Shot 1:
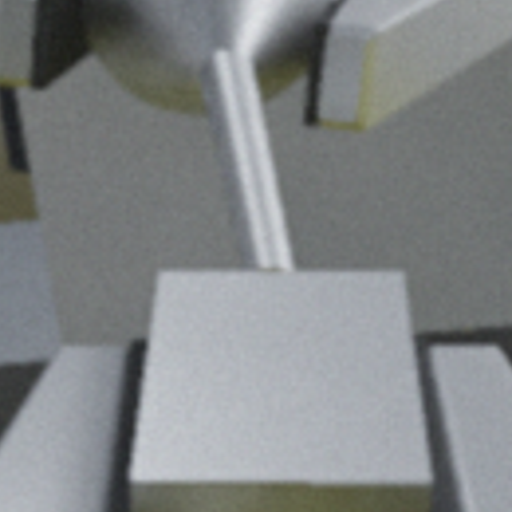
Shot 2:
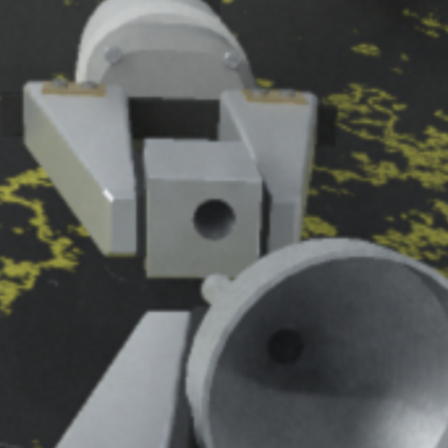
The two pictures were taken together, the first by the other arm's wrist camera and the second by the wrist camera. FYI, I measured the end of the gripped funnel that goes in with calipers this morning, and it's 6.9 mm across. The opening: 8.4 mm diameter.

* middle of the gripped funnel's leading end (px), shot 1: (270,288)
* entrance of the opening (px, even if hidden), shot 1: (258,349)
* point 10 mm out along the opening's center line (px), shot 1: (260,301)
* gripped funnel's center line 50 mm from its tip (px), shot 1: (225,69)
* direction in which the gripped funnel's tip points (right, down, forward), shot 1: [0.11, 0.62, -0.77]
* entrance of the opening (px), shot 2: (214,219)
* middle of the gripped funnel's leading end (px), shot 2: (217,289)
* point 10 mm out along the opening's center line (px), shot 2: (218,233)
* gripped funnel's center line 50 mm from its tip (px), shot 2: (287,348)
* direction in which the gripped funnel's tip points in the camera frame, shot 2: [-0.27, -0.25, 0.93]
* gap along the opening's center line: 25.5 mm
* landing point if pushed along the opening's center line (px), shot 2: (208,249)
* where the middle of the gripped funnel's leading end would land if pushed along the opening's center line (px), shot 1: (269,404)

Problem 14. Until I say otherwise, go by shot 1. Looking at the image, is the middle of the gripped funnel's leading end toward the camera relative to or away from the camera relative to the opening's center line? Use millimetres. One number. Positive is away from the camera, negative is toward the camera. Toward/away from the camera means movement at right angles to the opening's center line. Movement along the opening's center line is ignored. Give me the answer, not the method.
5.9

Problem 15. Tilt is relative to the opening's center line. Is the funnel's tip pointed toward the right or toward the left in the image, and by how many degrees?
Toward the right, 7.2°

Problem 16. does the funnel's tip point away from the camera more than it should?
yes
